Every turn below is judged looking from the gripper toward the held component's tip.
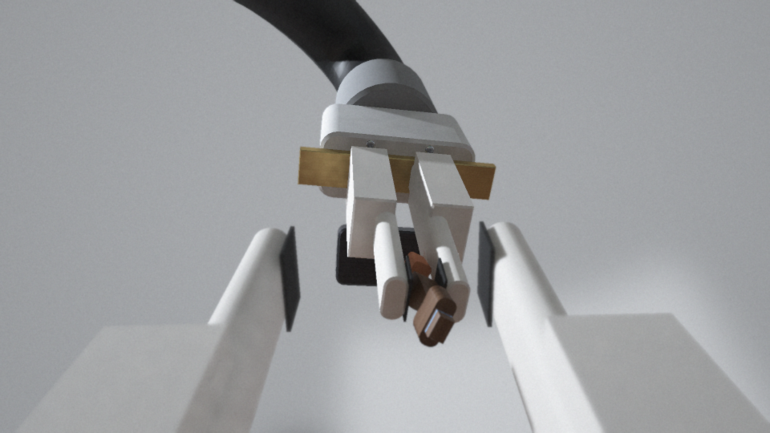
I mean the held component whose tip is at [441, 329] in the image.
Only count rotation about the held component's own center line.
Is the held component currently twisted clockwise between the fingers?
No
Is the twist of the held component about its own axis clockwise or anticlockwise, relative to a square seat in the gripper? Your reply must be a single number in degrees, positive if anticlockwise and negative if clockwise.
22
